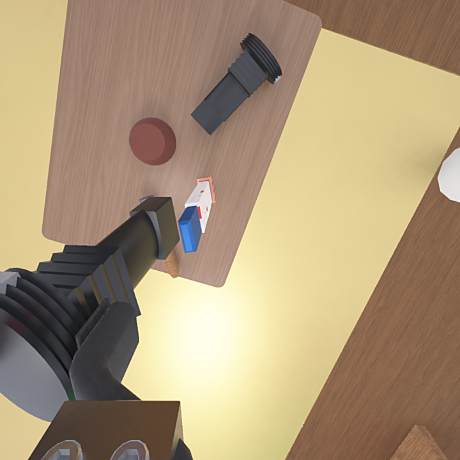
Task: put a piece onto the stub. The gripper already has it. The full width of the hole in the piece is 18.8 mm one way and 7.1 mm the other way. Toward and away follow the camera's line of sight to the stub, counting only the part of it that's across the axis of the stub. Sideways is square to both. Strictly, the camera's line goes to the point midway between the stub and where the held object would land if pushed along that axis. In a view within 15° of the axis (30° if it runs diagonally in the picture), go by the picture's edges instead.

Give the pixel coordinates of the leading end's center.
x=164, y=219
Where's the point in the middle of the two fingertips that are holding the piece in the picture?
x=65, y=321
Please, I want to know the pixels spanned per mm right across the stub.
1.9
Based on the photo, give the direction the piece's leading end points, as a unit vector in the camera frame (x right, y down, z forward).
[0.19, -0.45, 0.87]
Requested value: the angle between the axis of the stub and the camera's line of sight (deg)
23 deg
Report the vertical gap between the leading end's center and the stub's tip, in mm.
6.2 mm
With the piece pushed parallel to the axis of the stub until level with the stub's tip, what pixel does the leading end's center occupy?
x=167, y=215
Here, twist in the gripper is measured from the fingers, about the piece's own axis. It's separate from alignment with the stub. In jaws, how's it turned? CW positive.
-5°
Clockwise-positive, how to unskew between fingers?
+5°
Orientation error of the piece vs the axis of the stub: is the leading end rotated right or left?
right
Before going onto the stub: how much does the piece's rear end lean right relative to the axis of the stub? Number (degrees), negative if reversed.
-6
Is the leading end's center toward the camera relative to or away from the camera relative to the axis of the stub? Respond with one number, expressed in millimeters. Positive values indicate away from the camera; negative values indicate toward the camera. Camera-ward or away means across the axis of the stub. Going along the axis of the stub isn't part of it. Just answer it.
-5.7
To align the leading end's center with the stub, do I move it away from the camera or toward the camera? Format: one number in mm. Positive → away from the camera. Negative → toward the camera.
5.7
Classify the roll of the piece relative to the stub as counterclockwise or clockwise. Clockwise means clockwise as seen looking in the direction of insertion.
clockwise
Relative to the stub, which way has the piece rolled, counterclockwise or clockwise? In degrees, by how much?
clockwise, 4 deg
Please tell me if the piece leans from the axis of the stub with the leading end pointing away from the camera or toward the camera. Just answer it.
toward
